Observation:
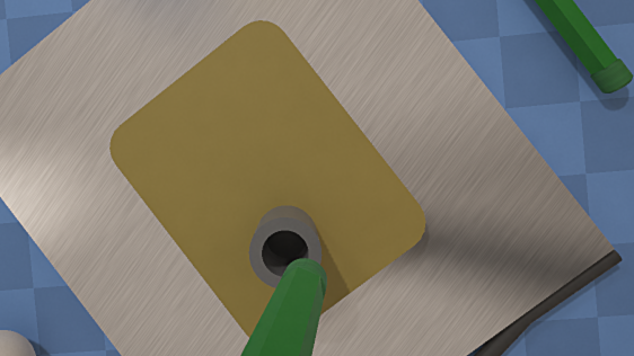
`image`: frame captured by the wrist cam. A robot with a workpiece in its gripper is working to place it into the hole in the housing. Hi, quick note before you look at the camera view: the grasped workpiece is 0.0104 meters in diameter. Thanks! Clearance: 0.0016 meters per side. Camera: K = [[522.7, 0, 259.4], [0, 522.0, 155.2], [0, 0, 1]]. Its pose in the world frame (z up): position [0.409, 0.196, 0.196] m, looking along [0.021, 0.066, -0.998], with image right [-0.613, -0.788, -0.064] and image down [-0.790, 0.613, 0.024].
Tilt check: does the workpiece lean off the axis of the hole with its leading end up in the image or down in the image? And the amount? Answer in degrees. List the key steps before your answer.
Leading end at (305, 278)
30 mm back along its center line: (289, 324)
If it were straight, that would be at (309, 321)
The difference has a component of 3.5 px down in the image
At about 5.44 px/mm, that's 3.5 / 5.44 = 0.6 mm
Its back end leans asin(0.6 / 30) = 1° that way, so its leading end points up in the image
Answer: up, 1 degree
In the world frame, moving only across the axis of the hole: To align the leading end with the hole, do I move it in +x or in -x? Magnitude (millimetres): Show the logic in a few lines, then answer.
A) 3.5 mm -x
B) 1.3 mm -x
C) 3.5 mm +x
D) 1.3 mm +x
Move right ≈ -5.3 mm, along [-0.61, -0.79, 0.00]
Move down in the image ≈ -0.4 mm, along [-0.79, 0.61, 0.00]
x: -5.3 × -0.61 + -0.4 × -0.79 = 3.5 mm
Answer: C
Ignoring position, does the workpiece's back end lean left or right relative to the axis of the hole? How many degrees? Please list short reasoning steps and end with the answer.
Leading end at (305, 278)
30 mm back along its center line: (289, 324)
If it were straight, that would be at (309, 321)
The difference has a component of 20.1 px left
At about 5.51 px/mm, that's 20.1 / 5.51 = 3.6 mm
Its back end leans asin(3.6 / 30) = 7° that way, so its leading end points right
Answer: left, 7 degrees
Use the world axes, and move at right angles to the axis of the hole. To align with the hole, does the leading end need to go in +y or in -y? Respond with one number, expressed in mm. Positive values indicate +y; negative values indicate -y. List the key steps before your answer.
Move right ≈ -5.3 mm, along [-0.61, -0.79, 0.00]
Move down in the image ≈ -0.4 mm, along [-0.79, 0.61, 0.00]
y: -5.3 × -0.79 + -0.4 × 0.61 = 3.9 mm
Answer: 3.9
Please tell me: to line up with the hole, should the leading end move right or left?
left
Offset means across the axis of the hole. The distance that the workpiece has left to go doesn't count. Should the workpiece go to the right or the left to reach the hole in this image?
The left
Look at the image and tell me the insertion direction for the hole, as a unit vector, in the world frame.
[0.00, 0.00, -1.00]
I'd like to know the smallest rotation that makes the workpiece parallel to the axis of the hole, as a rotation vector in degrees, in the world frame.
[6, -3, 0]
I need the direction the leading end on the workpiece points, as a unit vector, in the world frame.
[-0.06, -0.11, -0.99]
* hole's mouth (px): (285, 253)
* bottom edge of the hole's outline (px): (285, 276)
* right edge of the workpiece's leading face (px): (323, 279)
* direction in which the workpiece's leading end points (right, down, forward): [0.19, -0.05, 0.98]
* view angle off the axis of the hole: 12 degrees
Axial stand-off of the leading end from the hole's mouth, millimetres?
Unclear when looking along the axis: probably 19 to 35 mm. A side view would settle it.
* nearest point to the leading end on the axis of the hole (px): (283, 276)
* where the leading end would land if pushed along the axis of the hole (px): (303, 255)
